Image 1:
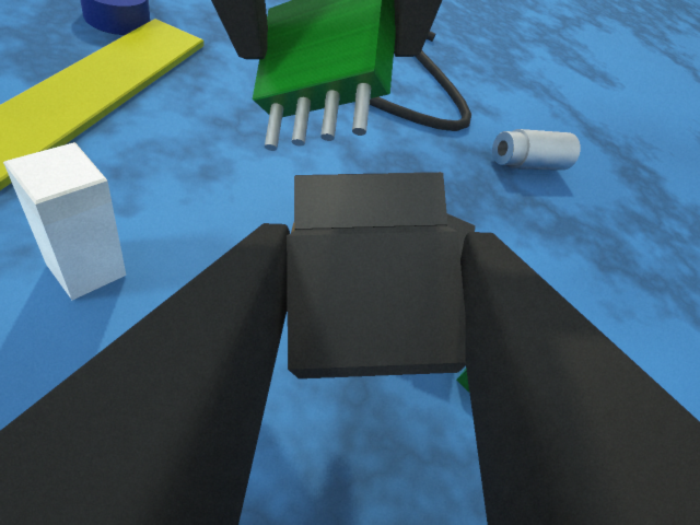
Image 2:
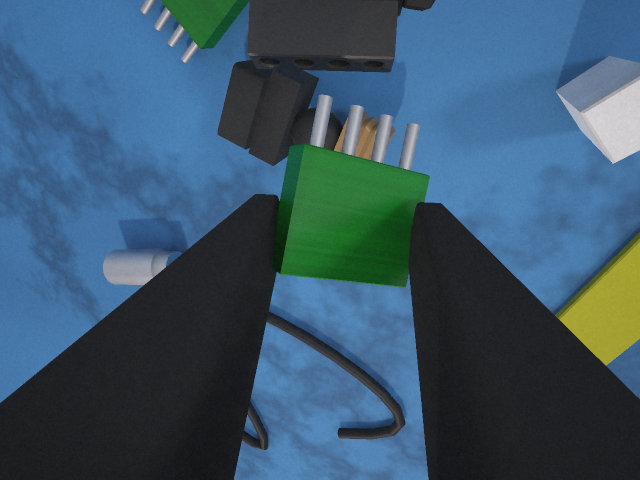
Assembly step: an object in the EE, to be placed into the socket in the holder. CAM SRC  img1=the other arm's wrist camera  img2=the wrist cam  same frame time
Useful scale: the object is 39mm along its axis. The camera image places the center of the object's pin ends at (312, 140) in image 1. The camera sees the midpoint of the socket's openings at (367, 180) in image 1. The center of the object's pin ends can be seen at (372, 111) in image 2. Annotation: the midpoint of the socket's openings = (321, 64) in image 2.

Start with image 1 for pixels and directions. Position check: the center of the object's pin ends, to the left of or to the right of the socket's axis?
left
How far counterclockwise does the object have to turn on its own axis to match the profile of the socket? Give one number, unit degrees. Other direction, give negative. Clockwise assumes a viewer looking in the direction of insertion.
+29
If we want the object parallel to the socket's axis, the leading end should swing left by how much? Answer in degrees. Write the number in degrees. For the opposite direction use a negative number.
-8
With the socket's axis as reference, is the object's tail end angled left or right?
right
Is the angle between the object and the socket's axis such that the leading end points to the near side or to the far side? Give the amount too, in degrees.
2 degrees to the near side
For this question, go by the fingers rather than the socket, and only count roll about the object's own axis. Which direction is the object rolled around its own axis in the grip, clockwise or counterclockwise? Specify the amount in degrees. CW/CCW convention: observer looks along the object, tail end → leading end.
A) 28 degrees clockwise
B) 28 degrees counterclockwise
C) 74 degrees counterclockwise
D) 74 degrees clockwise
A
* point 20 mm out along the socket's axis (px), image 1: (363, 101)
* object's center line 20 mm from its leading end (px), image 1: (322, 66)
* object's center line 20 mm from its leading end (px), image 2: (354, 197)
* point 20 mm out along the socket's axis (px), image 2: (316, 151)
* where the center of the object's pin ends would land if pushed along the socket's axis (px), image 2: (374, 65)
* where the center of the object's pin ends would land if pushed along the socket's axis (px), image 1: (313, 181)
